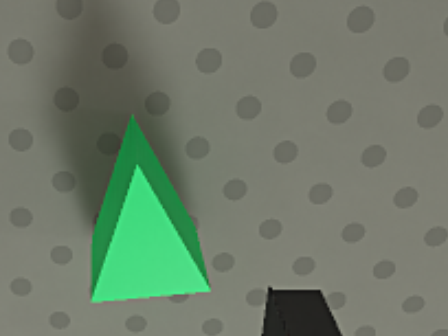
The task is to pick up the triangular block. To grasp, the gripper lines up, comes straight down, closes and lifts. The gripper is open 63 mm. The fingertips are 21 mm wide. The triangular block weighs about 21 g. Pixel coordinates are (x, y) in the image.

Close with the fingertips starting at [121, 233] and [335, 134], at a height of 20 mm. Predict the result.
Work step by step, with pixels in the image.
Way in: a finger hits the triangular block at [139, 292].
Answer: A finger hits the triangular block on the way in.
